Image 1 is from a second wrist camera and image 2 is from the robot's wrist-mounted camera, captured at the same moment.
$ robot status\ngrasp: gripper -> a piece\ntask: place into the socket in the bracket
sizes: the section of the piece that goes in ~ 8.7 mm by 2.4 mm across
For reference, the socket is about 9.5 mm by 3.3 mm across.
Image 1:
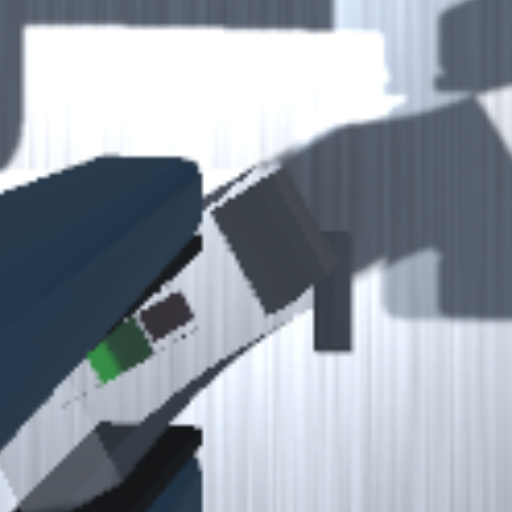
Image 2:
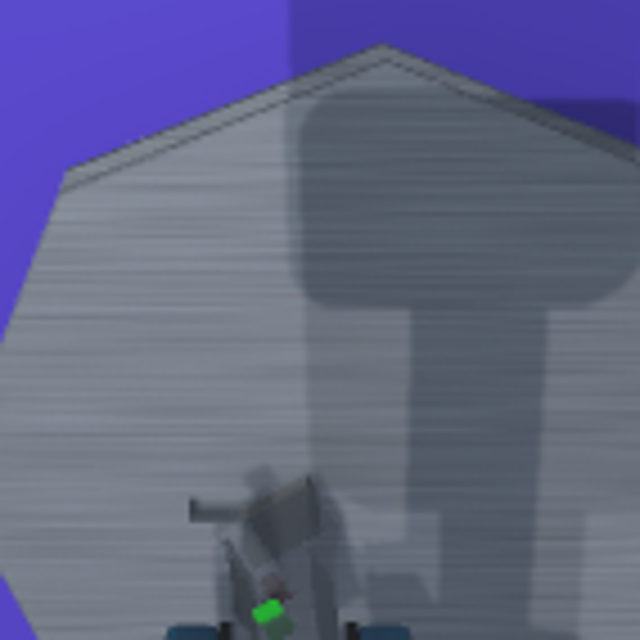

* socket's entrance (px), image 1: [333, 292]
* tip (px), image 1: [299, 221]
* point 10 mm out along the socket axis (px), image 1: [298, 333]
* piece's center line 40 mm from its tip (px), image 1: [71, 388]
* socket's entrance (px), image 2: [229, 511]
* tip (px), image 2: [279, 499]
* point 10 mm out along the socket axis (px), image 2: [226, 557]
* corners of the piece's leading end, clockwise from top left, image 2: [244, 509], [305, 474], [315, 490], [254, 524]
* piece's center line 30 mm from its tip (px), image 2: [286, 639]
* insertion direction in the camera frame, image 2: [0.00, -0.37, 0.93]
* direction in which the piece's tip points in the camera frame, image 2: [-0.02, -0.31, 0.95]
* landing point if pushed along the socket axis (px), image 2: [279, 493]
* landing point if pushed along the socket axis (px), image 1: [304, 216]
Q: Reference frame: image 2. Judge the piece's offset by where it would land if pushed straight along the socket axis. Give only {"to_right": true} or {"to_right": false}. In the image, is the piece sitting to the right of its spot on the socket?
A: {"to_right": true}
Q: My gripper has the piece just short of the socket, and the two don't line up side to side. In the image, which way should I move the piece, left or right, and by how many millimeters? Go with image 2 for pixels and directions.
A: Left, 6 mm
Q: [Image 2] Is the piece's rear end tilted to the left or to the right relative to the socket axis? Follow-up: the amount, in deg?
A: right, 1 deg
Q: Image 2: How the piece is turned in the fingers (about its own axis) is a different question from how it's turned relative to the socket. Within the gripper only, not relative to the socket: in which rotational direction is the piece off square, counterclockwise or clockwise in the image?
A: Counterclockwise
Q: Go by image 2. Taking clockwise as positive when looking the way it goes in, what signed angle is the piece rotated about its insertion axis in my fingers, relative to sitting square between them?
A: -31°
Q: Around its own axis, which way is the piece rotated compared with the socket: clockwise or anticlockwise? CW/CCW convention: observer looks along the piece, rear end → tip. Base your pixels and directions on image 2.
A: anticlockwise
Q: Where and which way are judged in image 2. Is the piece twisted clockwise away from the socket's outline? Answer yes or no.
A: No
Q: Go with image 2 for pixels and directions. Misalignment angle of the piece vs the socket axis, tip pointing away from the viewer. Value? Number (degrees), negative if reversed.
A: 4
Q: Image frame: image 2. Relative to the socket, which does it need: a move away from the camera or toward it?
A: away
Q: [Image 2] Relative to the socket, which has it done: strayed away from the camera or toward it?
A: toward
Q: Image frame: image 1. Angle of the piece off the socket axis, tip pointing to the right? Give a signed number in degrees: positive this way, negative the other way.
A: 4
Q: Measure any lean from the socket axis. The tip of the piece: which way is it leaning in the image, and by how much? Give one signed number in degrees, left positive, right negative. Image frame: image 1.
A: -4°
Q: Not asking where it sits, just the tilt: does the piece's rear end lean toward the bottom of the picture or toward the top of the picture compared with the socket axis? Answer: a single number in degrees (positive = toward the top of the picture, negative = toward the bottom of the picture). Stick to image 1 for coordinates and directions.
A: 1
